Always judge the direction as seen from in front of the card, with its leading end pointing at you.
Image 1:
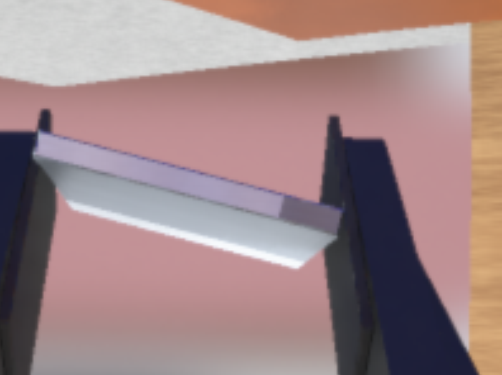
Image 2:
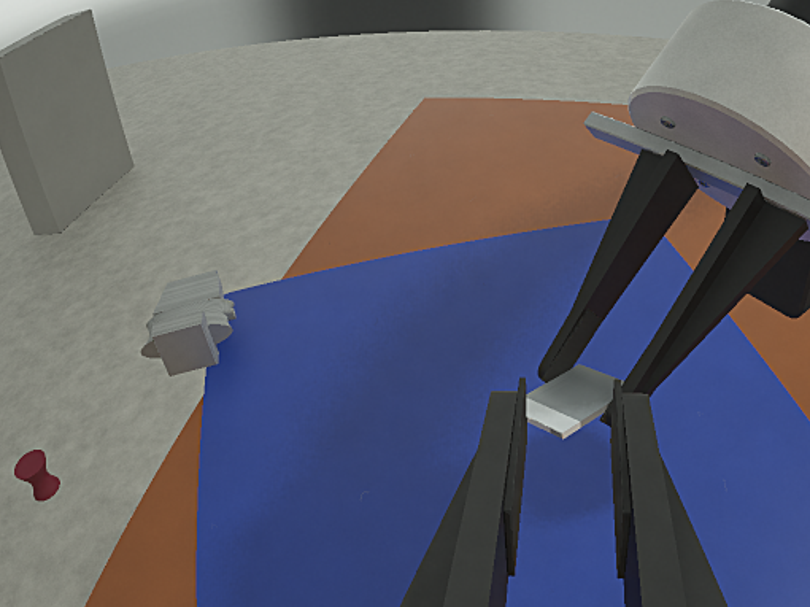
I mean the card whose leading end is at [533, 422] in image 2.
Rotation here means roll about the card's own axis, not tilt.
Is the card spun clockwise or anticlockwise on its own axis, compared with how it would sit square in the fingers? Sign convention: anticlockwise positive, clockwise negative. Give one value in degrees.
+13.7
